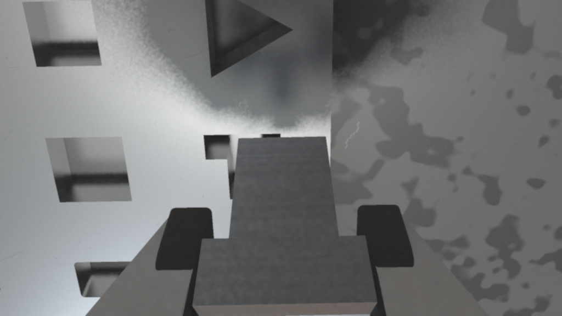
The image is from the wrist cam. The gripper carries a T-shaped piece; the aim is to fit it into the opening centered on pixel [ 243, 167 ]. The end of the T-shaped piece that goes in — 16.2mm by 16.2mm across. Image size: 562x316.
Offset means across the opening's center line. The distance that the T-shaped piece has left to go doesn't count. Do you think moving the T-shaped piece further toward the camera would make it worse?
Yes

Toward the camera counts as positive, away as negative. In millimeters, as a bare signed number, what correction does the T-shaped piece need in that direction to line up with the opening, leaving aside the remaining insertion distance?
-13.5

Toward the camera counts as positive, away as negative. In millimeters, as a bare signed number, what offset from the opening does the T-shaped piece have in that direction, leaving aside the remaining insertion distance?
13.5

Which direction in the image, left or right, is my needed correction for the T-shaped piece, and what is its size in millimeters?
Left, 8.3 mm

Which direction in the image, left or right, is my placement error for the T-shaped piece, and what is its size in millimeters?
Right, 8.3 mm

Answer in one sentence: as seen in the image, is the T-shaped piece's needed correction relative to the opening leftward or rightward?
Its needed correction is leftward.

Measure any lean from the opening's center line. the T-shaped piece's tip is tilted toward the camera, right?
yes
